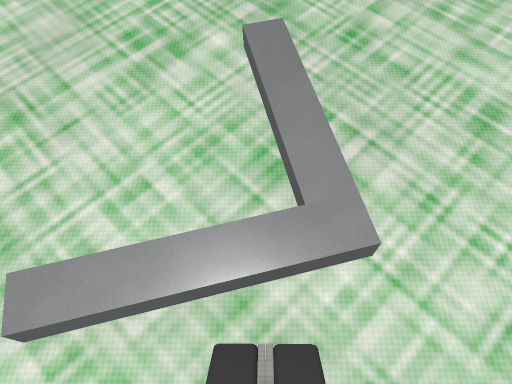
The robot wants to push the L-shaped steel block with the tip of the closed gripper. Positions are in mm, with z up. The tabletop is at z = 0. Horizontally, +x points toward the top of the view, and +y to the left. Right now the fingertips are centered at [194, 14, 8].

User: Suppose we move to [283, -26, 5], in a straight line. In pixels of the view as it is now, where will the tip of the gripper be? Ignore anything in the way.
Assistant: [360, 126]

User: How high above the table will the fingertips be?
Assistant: 5 mm

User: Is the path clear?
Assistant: No.
